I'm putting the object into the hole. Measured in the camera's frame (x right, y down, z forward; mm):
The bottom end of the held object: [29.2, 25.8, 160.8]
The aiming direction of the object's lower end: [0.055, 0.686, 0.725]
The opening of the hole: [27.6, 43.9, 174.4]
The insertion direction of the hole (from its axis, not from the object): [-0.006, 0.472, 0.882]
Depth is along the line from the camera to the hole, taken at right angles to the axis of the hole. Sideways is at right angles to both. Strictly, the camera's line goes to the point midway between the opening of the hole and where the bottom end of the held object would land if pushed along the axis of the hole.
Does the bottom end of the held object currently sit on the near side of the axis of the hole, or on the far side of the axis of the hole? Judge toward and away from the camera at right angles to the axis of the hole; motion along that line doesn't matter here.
Far side
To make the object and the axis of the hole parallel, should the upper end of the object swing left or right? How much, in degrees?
Right, 11°
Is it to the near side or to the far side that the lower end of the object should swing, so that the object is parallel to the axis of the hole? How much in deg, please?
Far side, 11°
